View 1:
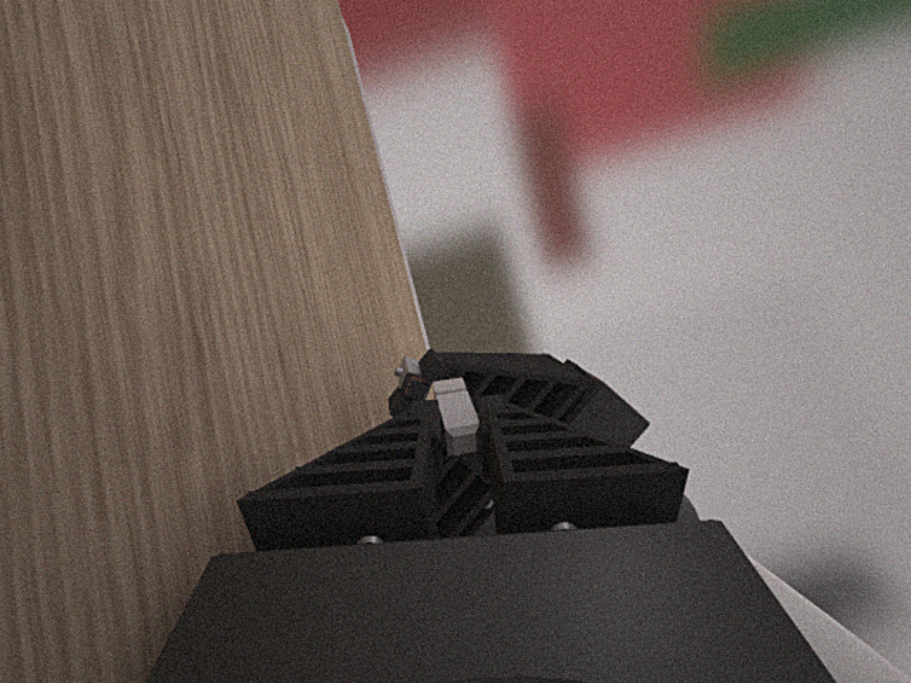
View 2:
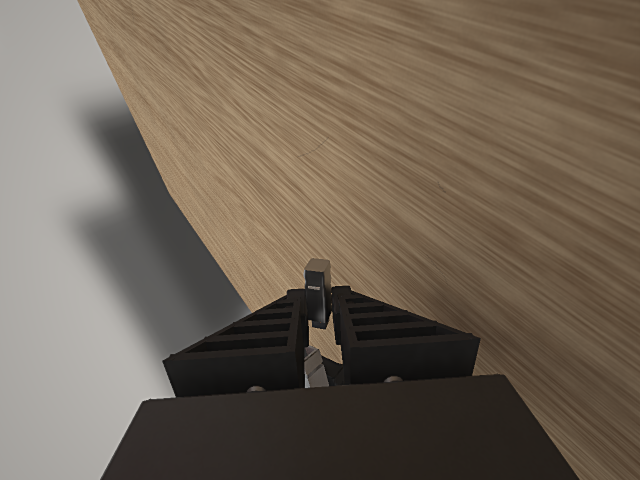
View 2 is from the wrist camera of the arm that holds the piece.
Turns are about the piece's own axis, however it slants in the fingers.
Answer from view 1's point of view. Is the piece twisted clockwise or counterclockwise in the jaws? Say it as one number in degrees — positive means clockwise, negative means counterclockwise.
-19
